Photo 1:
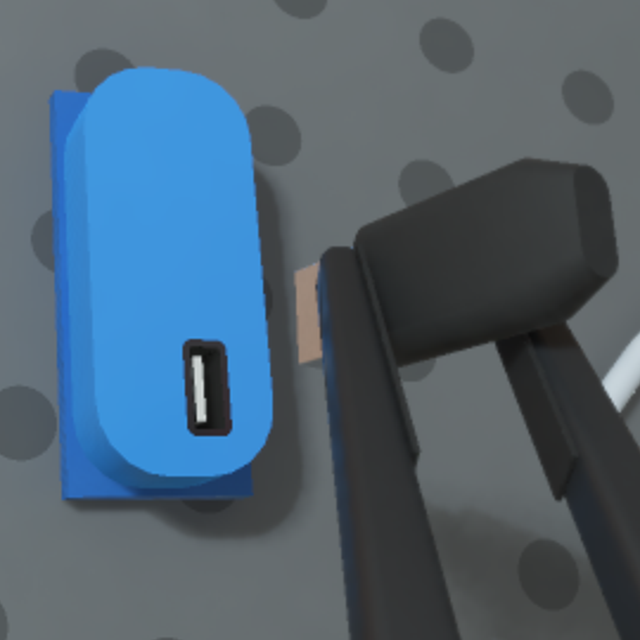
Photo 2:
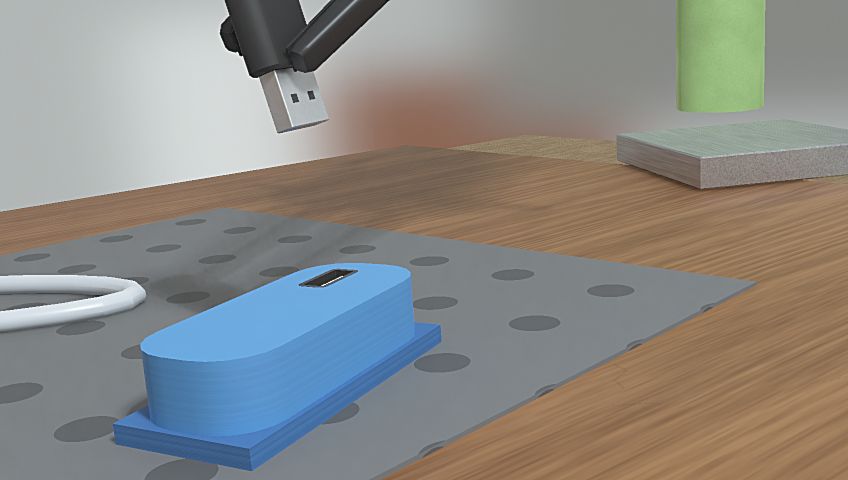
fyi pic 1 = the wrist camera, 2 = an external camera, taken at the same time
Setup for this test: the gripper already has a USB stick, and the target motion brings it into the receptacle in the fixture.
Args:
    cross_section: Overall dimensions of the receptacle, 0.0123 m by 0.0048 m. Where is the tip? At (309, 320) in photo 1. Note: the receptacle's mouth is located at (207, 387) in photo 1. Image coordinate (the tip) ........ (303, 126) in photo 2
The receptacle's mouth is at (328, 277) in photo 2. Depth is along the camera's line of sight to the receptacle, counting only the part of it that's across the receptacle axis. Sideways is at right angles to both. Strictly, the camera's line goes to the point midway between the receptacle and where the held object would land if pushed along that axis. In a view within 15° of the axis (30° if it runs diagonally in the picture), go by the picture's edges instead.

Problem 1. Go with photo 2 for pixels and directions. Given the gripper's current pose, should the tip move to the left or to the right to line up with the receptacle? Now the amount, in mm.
2.3 mm right
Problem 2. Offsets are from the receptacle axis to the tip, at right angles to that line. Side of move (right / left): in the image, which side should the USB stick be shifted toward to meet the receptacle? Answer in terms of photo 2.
Right
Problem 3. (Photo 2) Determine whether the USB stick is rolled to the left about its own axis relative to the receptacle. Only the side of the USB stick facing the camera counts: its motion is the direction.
yes
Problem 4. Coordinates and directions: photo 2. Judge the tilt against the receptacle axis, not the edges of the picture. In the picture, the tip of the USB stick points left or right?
right
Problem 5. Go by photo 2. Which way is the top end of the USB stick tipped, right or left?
It's tipped left.
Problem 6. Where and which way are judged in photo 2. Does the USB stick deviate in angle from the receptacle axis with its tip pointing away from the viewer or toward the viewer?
toward
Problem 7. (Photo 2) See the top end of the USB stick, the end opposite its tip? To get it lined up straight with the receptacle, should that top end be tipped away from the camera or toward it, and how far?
Toward the camera, 10 degrees.
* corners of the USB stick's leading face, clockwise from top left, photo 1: (293, 271), (321, 277), (325, 370), (297, 365)
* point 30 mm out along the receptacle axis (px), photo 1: (291, 337)
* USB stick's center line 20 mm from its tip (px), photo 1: (431, 278)
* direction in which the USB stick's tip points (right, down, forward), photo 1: [-0.52, 0.27, 0.81]
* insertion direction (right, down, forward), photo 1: [-0.26, 0.30, 0.92]
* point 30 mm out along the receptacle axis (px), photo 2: (316, 135)
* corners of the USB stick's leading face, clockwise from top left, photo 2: (276, 134), (293, 127), (329, 119), (313, 125)
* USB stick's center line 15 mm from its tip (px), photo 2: (280, 55)
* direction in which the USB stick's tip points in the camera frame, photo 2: [0.30, 0.95, 0.07]
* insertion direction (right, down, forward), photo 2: [0.07, 0.97, 0.22]
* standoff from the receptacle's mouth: 32.0 mm
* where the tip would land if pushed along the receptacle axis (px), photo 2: (317, 279)
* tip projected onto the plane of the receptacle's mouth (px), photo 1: (216, 376)
